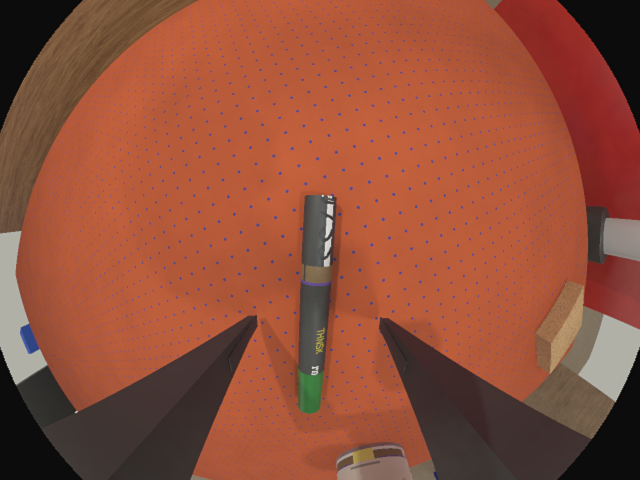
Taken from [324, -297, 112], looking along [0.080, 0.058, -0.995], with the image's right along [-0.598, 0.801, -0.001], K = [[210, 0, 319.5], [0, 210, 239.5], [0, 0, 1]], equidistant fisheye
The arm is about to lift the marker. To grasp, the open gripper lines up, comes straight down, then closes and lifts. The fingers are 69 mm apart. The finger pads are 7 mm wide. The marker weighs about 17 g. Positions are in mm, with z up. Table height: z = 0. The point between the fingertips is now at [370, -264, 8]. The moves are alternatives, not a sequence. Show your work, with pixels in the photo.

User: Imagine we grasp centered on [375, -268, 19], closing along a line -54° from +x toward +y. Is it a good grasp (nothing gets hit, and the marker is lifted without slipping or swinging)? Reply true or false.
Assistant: Open fingertips: [240, 330] and [372, 335]
Their height above the table: 19 mm
Way in: clear.
Between the pads: nothing. They close 3 mm short of it.
Answer: false

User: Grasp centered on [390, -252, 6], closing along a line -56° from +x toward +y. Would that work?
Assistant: Open fingertips: [259, 349] and [370, 353]
Their height above the table: 6 mm
Way in: clear.
The fingers overlap it by 10 mm from their tips.
Width at the pads: 15 mm
Once gripped, the pads press on it head-on.
Weight: about 17 g
Center of mass: [313, 327], 20 mm horizontally from the middle of where it's gripped
The pads can hold that.
Answer: Yes

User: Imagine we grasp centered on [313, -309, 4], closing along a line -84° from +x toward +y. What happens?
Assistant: Open fingertips: [259, 157] and [370, 222]
Their height above the table: 4 mm
Way in: clear.
The fingers overlap it by 12 mm from their tips.
They only catch its edge, so the first finger pushes it aside.
Answer: A finger catches its edge, and pushes it aside.

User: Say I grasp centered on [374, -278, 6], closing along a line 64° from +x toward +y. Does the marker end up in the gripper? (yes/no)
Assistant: Open fingertips: [263, 258] and [321, 356]
Their height above the table: 6 mm
Way in: a finger hits the marker at [316, 368].
Answer: no

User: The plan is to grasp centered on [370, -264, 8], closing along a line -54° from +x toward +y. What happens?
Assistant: Open fingertips: [257, 320] and [379, 322]
Their height above the table: 8 mm
Way in: clear.
The fingers overlap it by 8 mm from their tips.
Width at the pads: 15 mm
Once gripped, the pads press on it about 5° from head-on.
Weight: about 17 g
Center of mass: [313, 327], 2 mm horizontally from the middle of where it's gripped
The pads can hold that.
Answer: It's held firmly, and lifts cleanly.
